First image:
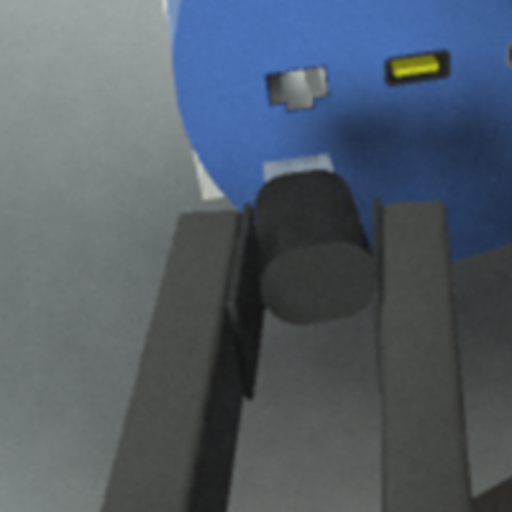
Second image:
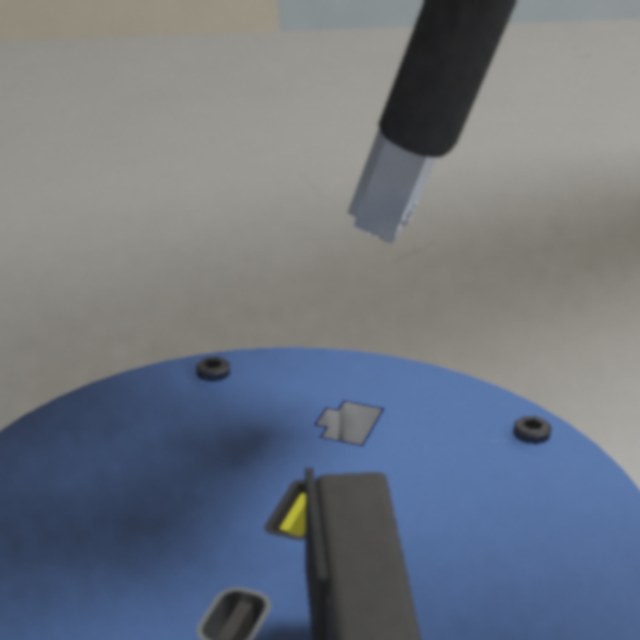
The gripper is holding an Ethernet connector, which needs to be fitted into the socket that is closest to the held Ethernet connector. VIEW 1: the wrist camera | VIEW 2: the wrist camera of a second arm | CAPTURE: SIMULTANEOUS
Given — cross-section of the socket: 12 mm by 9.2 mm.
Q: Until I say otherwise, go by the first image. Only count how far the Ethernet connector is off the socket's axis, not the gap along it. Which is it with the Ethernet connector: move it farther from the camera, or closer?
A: Move it farther from the camera, 3.0 mm.
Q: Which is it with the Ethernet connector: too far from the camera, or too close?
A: Too close to the camera, 3.0 mm.
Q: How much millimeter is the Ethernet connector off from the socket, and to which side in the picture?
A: 4.4 mm to the left
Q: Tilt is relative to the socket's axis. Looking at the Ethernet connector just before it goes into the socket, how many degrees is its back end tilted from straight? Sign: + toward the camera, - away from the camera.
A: +18°
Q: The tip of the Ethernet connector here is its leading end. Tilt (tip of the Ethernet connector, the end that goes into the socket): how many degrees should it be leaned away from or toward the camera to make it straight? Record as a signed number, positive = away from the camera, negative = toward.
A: -18°
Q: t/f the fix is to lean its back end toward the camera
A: false
